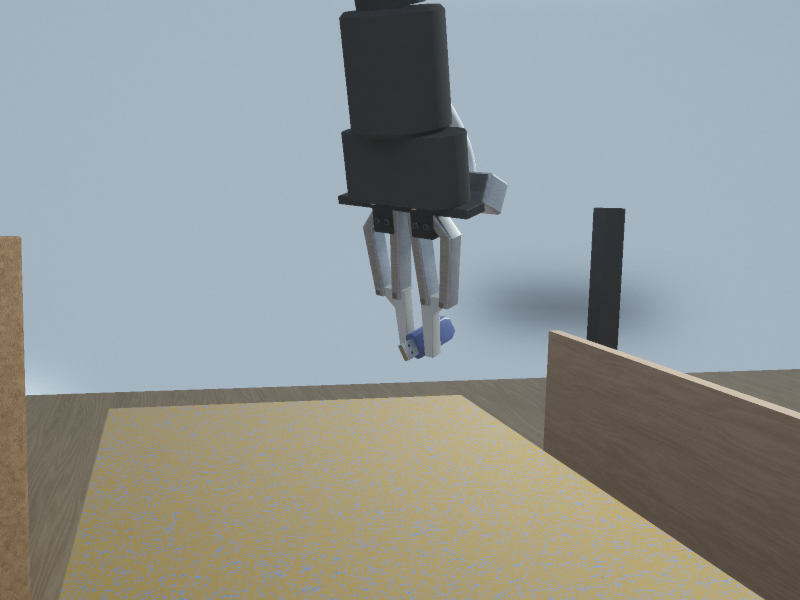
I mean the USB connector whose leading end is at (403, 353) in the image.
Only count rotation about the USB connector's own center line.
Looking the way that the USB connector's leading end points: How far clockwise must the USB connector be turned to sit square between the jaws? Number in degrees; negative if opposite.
-26
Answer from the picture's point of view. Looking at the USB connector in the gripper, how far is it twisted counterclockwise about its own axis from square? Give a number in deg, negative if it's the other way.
+26
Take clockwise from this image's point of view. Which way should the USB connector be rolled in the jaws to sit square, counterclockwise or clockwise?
clockwise
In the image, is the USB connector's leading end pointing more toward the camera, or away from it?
toward
